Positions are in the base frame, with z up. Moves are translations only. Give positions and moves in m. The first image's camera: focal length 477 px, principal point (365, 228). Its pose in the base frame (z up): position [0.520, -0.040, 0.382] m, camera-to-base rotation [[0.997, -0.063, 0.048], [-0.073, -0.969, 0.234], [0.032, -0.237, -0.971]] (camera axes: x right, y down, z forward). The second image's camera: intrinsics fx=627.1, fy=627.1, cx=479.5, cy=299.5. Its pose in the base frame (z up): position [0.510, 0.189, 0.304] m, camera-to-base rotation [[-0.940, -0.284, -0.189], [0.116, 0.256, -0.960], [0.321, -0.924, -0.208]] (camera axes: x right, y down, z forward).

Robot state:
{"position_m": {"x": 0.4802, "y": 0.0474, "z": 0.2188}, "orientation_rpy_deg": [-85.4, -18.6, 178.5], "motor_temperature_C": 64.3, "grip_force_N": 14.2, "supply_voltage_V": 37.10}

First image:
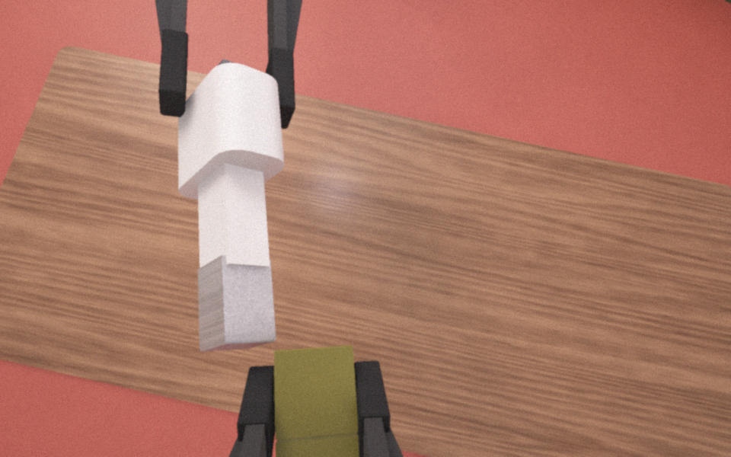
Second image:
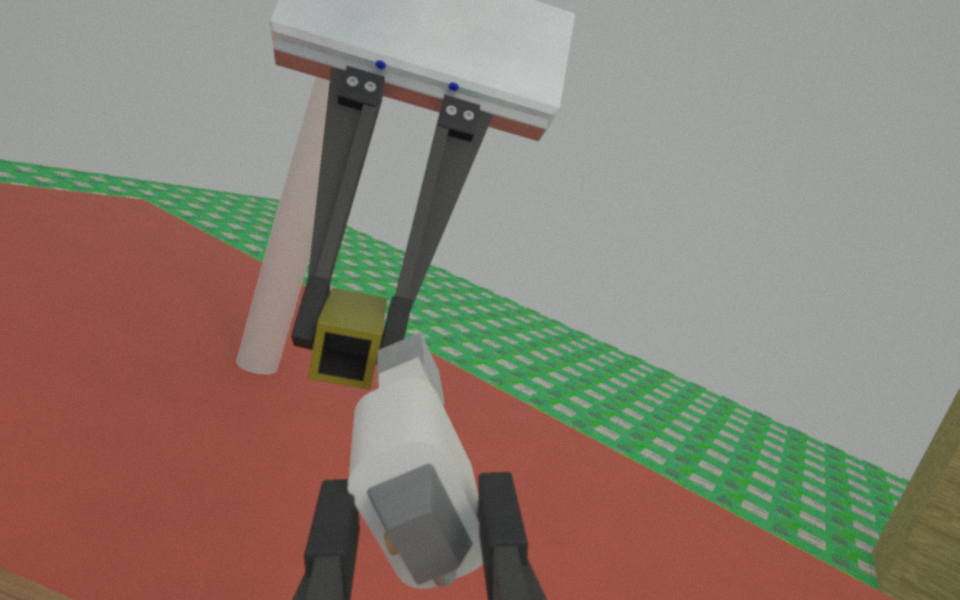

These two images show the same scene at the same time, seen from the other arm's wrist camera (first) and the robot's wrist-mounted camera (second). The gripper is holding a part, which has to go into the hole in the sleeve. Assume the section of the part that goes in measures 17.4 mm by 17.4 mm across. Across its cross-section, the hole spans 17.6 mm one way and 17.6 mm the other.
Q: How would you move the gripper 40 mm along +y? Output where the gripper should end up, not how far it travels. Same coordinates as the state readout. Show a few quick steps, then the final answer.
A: Now at {"x": 0.4802, "y": 0.0474, "z": 0.2188}
Move by {"x": 0.0000, "y": 0.0400, "z": 0.0000}
x: 0.4802 + 0.0000 = 0.4802
y: 0.0474 + 0.0400 = 0.0874
z: 0.2188 + 0.0000 = 0.2188
Final answer: {"x": 0.4802, "y": 0.0874, "z": 0.2188}
